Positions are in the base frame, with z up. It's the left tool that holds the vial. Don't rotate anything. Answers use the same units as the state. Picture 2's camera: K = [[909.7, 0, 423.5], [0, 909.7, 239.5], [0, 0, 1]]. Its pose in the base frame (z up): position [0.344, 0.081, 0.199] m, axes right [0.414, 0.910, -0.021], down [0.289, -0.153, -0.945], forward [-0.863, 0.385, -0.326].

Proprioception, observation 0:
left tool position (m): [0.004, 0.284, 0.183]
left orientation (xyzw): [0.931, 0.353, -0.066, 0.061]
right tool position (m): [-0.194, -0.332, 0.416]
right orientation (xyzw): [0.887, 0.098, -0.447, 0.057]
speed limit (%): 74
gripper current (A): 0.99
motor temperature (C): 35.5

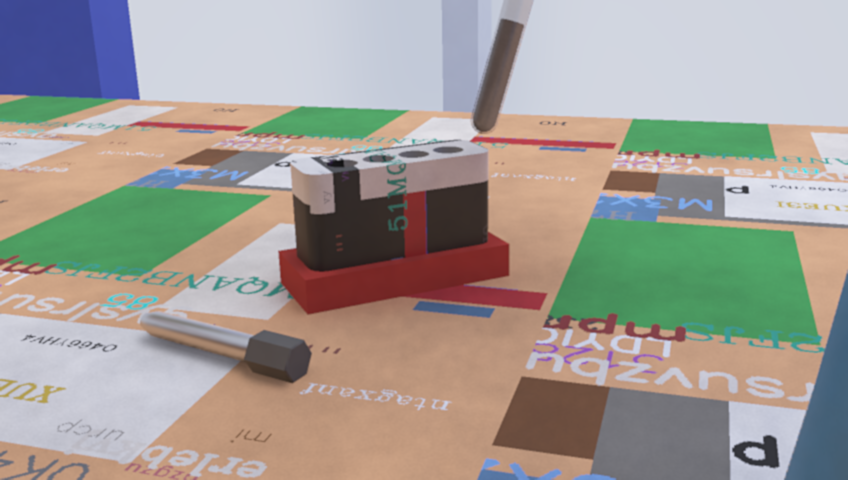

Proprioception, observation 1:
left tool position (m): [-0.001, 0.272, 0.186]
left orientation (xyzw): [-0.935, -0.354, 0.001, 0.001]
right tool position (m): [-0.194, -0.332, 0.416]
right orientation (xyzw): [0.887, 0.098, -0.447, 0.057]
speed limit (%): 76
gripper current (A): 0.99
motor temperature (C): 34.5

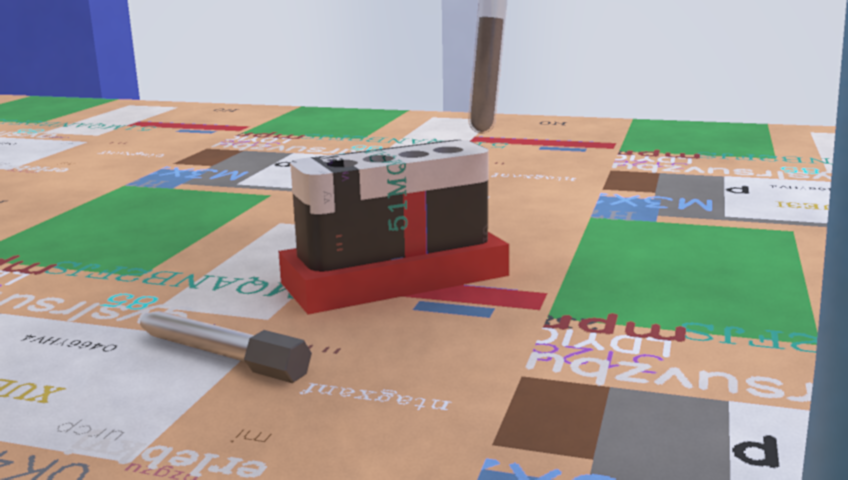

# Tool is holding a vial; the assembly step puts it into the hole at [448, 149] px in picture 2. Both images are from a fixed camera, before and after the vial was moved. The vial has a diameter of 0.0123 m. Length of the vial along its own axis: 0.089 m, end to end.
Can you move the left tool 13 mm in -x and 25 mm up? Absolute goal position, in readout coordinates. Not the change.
[-0.014, 0.272, 0.211]

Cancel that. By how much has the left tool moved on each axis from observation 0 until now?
[-0.005, -0.012, 0.003]

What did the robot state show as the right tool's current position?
[-0.194, -0.332, 0.416]
